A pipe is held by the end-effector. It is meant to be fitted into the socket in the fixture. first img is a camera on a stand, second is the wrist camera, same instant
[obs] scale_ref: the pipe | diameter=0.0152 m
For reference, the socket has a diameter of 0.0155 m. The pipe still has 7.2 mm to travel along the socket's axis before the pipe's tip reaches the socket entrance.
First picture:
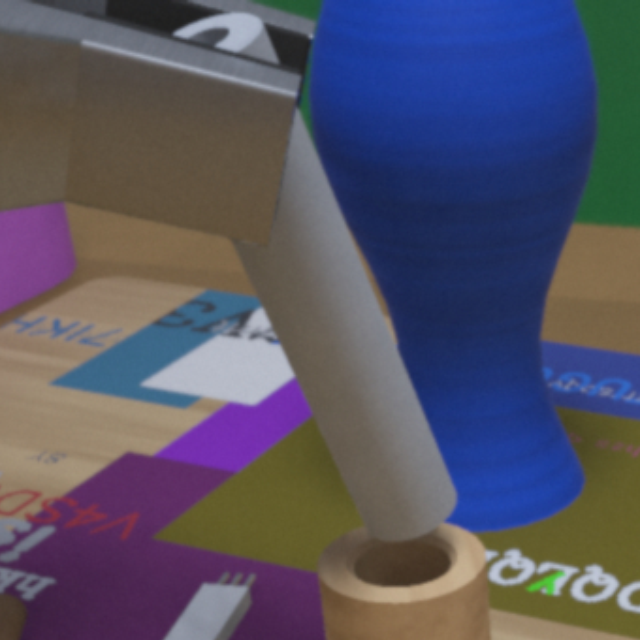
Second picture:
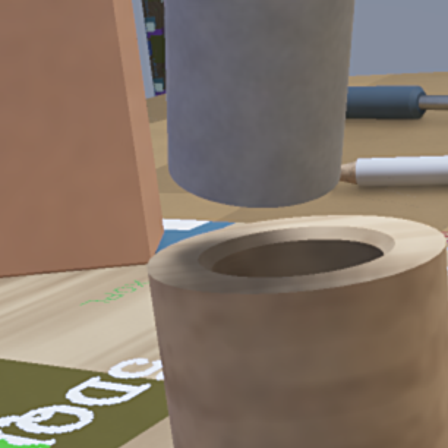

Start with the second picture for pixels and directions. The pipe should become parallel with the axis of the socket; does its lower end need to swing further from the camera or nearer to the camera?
nearer
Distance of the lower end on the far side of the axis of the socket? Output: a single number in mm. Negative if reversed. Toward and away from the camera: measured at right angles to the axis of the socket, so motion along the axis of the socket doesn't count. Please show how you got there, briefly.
The second picture: lower end at [255, 168], socket at [296, 249]
The first picture: lower end at [410, 509], socket at [402, 559]
Let g be the gap along the axis, d the offset away from the second picture's camera, and s the offset to the right in the second picture
s ≈ -2.9 mm
In the second picture it looks 7.5 mm out along the axis: 0.97 g + 0.24 d = 7.5
In the first picture it looks 2.1 mm across the axis (right is positive): 1.0 d + 0.04 s = 2.1
Solving: g = 7.2 mm, d = 2.2 mm
Final answer: 2.2
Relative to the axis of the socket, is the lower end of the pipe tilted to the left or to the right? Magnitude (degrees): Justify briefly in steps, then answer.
Lower end at [255, 168]
10 mm back along its center line: [258, 57]
If it were straight, that would be at [242, 51]
The difference has a component of 15.5 px to the right
At about 11.92 px/mm, that's 15.5 / 11.92 = 1.3 mm
Its top leans asin(1.3 / 10) = 7° that way, so its lower end points to the left
Final answer: left, 7°
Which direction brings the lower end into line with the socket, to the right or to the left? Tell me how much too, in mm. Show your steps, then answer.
Lower end at [255, 168], socket at [296, 249]
Gap along the axis ≈ 7.2 mm
Pushed straight in, it lands at [263, 246]
Its miss has a component of 32.8 px to the left
Scale that way ≈ 11.13 px/mm
Offset = 32.8 / 11.13 = 2.9 mm
Final answer: right, 2.9 mm
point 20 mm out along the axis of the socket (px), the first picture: [391, 444]
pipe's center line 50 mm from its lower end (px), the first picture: [288, 231]
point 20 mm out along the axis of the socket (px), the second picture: [274, 14]
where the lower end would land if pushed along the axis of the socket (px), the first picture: [414, 549]
